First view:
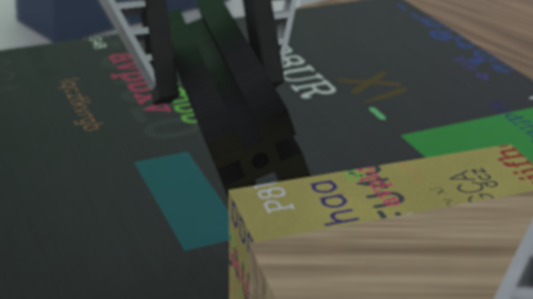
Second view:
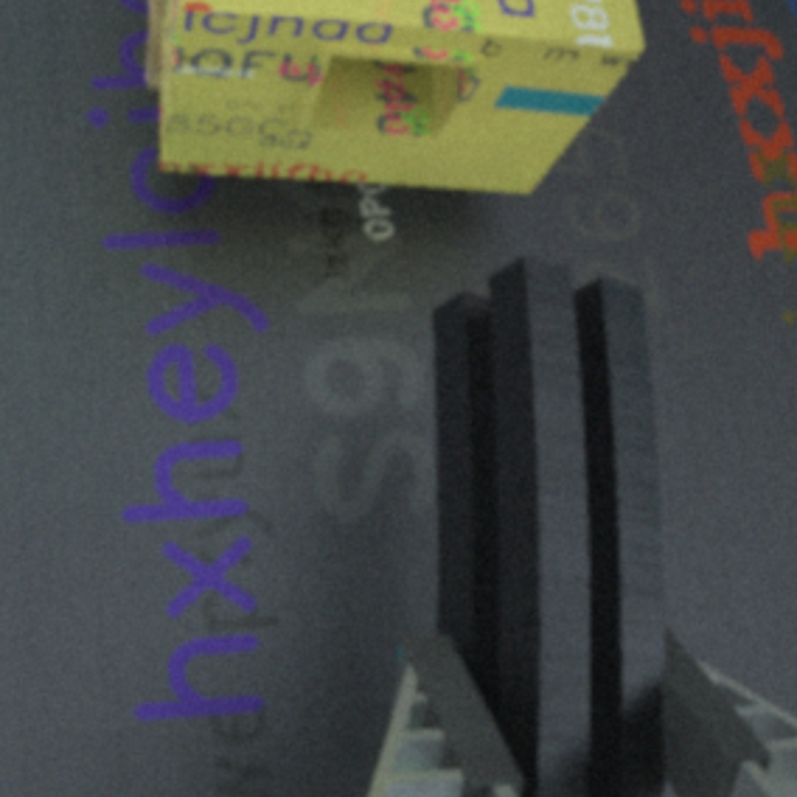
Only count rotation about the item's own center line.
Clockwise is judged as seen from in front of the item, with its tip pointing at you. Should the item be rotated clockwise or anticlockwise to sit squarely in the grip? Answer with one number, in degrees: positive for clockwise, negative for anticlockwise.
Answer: 18
